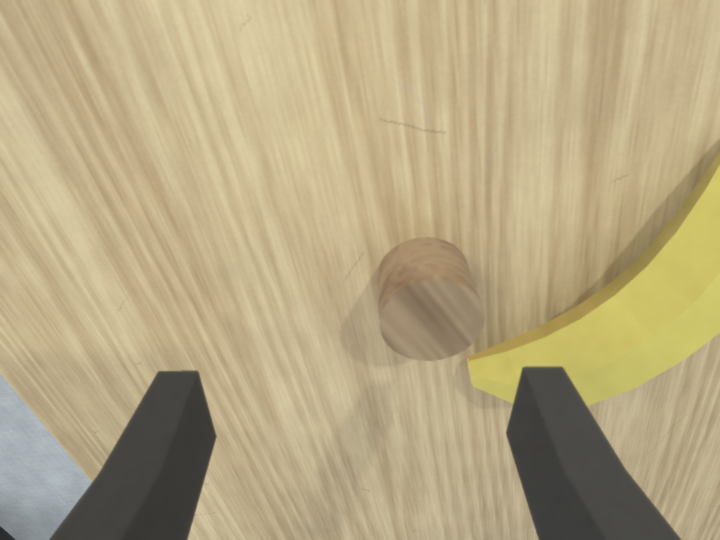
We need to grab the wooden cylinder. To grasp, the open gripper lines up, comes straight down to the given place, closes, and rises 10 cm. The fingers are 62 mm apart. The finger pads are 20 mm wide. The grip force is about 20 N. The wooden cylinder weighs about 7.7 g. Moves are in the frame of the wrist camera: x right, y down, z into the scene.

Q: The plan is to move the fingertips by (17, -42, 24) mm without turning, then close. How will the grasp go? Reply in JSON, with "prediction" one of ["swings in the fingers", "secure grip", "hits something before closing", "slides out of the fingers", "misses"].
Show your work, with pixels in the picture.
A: Open fingertips: (305, 214) and (551, 211)
Their height above the table: 11 mm
Way in: clear.
Between the pads: nothing. They close 3 mm to the side of it.
Answer: {"prediction": "misses"}
